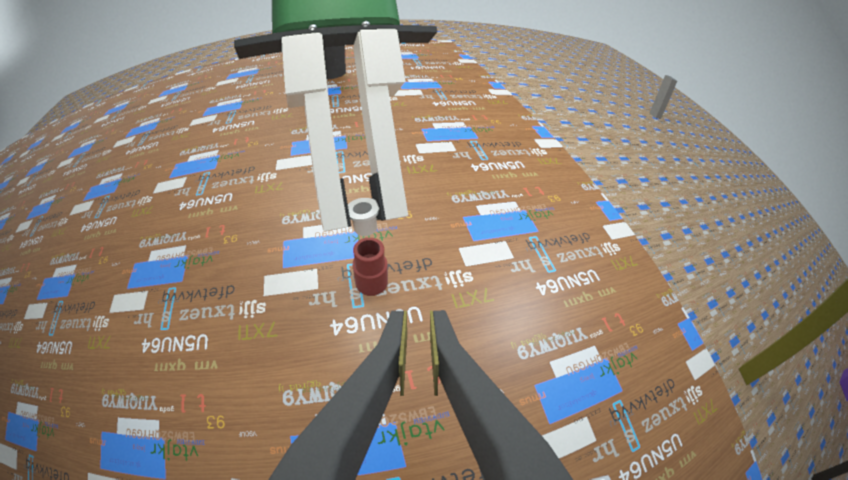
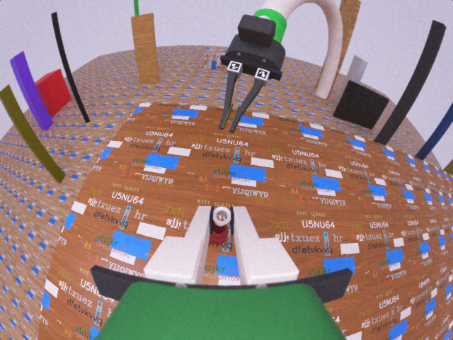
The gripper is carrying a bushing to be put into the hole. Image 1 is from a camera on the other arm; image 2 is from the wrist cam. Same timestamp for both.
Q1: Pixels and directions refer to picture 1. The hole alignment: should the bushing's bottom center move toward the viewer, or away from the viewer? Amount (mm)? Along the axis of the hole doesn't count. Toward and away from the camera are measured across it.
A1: 1.7 mm away

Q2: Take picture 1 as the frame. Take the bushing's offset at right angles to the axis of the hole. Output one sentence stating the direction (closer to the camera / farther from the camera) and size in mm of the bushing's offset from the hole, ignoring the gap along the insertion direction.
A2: The bushing is 1.7 mm closer to the camera.

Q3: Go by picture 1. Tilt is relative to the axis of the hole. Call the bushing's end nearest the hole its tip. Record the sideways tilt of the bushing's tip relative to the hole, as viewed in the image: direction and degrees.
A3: Right, 4°

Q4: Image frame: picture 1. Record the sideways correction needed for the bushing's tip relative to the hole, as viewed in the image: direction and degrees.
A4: Left, 4°

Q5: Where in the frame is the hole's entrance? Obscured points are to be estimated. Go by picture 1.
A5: (368, 248)

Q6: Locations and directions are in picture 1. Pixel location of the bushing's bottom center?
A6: (365, 227)

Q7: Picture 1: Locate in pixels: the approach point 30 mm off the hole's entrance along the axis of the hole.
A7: (366, 217)

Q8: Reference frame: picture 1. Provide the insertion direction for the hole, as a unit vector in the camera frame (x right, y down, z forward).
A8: [-0.07, 0.66, 0.75]

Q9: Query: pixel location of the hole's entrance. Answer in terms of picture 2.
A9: (218, 227)

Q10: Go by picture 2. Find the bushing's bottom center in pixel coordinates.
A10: (220, 219)

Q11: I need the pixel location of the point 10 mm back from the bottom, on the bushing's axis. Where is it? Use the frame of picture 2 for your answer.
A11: (221, 217)

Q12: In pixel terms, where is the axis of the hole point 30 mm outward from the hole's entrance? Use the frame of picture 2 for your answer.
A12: (219, 218)

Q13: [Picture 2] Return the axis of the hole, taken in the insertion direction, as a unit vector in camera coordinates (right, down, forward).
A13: [-0.07, 0.62, 0.78]

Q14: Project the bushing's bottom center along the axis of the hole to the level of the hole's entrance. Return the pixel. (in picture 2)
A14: (219, 226)

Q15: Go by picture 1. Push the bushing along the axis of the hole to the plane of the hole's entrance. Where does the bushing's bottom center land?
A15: (367, 250)

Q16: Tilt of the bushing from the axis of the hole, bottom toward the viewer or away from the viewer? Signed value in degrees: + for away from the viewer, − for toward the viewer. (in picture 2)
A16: 5

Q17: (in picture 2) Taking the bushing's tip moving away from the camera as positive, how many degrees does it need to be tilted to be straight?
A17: -5°
